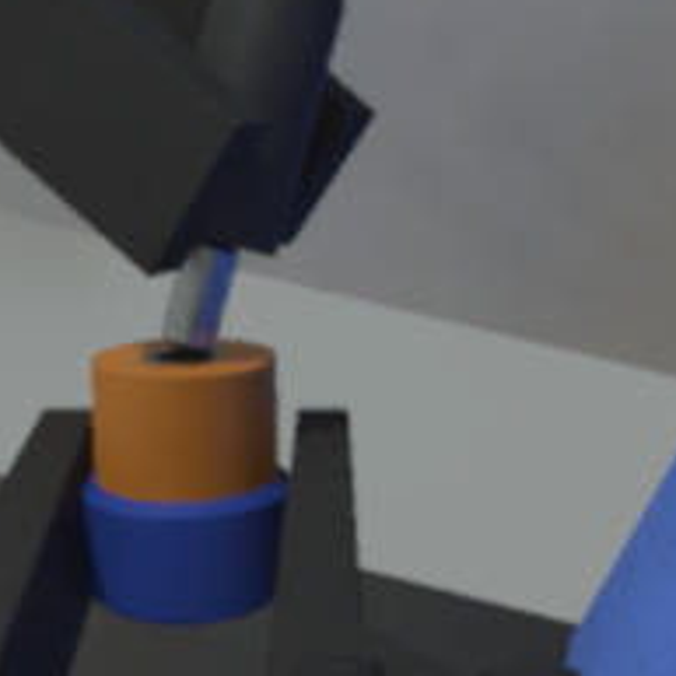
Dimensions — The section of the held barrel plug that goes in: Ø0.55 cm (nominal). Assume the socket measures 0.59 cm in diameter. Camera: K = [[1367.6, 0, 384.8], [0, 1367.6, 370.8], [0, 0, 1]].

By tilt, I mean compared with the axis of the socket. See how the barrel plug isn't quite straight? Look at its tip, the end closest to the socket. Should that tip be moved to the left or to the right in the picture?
Right
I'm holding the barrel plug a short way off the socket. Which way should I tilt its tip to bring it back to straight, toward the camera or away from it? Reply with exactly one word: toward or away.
away
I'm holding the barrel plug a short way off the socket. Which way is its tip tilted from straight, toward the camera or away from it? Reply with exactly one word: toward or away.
toward
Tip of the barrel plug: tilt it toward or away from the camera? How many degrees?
Away, 5°
